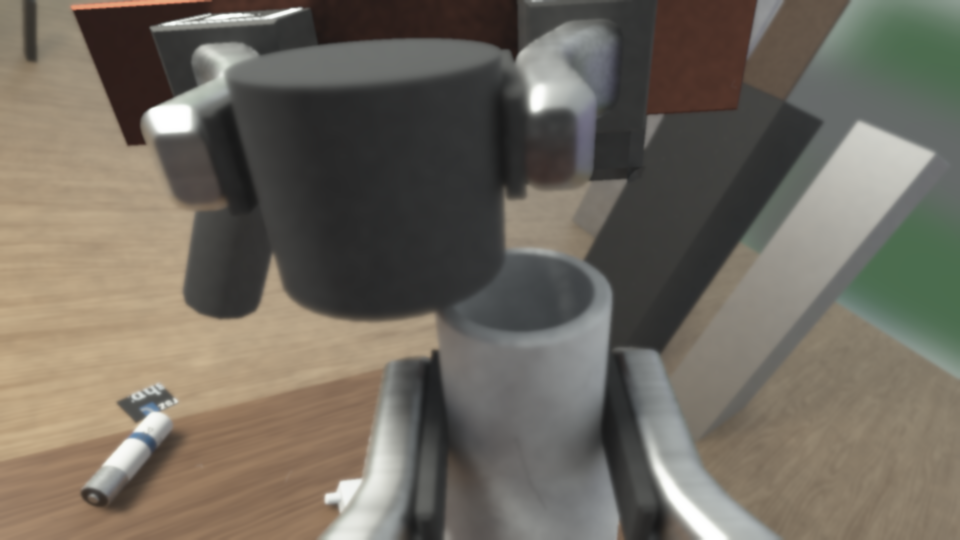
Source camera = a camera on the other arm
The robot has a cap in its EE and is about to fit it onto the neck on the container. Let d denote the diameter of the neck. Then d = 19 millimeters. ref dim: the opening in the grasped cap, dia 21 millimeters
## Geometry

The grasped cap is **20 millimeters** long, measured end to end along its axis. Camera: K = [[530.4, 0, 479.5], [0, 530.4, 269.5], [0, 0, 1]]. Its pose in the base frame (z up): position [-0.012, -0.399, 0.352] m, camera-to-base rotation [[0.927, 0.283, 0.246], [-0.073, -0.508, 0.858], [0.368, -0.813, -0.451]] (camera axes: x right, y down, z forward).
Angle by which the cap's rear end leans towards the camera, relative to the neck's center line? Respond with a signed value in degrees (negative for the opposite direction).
0
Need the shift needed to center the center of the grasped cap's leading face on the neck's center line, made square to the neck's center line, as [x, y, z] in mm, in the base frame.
[11.9, -2.5, 5.5]
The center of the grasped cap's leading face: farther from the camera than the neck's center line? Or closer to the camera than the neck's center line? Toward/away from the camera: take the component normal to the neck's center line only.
Farther
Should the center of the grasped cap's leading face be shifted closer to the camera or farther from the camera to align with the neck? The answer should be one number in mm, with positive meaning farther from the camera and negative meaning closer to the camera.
-2.6
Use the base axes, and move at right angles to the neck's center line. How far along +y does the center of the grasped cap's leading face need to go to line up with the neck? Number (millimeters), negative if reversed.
-2.5
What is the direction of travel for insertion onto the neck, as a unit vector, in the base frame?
[0.42, -0.01, -0.91]
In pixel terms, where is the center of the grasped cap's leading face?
(395, 258)
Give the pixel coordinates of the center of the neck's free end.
(521, 288)
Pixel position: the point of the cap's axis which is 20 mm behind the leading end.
(367, 60)
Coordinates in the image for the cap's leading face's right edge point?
(504, 250)
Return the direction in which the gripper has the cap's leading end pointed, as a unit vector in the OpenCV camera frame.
[0.04, 0.86, 0.51]
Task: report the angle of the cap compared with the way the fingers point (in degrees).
90°
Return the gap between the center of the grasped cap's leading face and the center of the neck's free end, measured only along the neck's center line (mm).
3.5 mm
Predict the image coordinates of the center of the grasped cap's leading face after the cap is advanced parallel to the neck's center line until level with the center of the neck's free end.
(400, 286)
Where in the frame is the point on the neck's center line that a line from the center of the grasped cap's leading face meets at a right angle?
(520, 259)
